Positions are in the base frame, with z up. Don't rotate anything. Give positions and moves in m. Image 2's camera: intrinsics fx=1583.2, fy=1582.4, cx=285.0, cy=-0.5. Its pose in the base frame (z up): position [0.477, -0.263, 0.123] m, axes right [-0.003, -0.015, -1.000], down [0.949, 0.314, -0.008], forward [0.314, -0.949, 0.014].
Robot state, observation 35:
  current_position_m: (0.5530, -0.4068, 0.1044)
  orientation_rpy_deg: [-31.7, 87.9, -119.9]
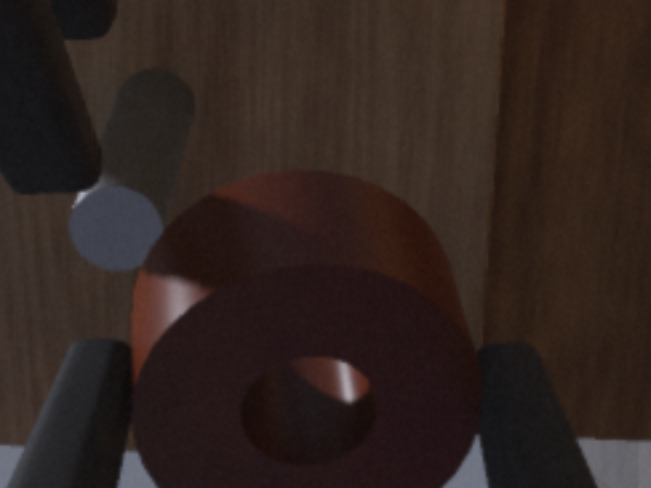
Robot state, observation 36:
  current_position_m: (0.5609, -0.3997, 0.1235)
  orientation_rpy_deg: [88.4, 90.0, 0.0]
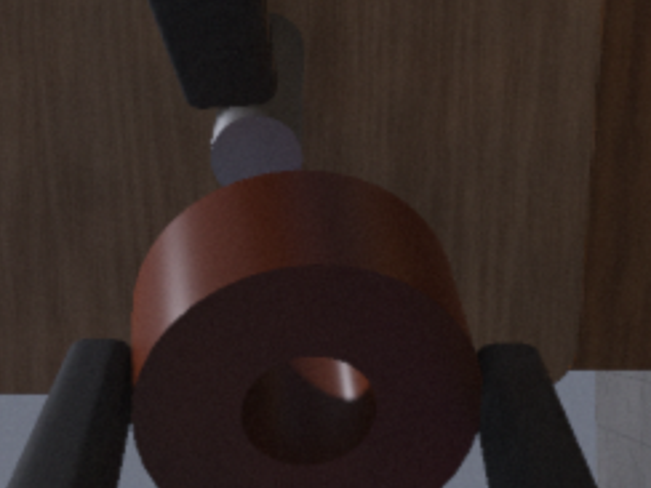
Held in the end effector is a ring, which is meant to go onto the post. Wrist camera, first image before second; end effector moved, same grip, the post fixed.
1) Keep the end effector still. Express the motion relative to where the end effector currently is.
(0.0000, 0.0000, 0.0000)

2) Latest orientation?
[88.4, 90.0, 0.0]

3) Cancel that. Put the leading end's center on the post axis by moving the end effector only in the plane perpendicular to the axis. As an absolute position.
(0.5637, -0.3997, 0.1289)
